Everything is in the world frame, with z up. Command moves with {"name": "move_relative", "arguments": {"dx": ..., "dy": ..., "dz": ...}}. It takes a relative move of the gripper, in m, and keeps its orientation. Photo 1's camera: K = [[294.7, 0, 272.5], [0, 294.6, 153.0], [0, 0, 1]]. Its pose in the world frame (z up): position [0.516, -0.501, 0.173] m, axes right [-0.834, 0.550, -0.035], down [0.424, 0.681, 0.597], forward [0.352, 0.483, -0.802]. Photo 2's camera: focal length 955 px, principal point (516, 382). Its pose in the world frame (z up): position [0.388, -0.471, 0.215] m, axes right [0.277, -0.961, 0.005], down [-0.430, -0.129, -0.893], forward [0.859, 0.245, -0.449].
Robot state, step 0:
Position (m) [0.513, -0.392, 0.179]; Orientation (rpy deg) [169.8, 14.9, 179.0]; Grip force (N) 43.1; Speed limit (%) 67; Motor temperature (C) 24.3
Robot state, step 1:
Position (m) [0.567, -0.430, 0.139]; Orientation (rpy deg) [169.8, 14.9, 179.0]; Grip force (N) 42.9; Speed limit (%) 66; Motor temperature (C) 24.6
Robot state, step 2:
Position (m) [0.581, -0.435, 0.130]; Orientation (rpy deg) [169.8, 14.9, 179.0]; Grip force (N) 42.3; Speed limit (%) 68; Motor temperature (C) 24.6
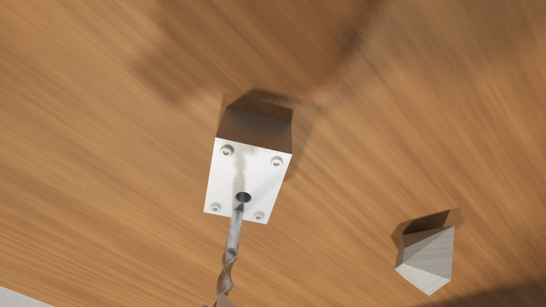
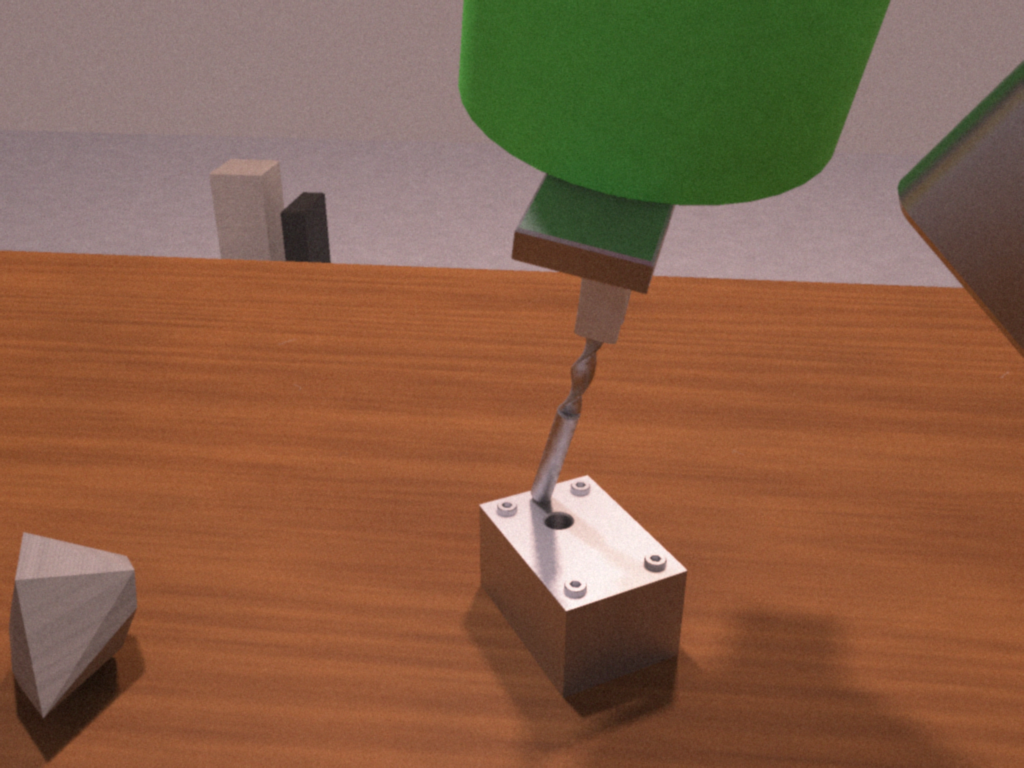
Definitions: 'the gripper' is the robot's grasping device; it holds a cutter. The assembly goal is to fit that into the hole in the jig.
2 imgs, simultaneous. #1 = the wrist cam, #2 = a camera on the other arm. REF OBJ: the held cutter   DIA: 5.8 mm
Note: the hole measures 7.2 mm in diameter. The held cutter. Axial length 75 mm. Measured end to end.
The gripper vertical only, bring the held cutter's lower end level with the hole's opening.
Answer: {"name": "move_relative", "arguments": {"dx": 0.000, "dy": 0.000, "dz": -0.001}}

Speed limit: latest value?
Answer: 68%

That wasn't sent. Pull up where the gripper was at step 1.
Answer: [0.567, -0.430, 0.139]
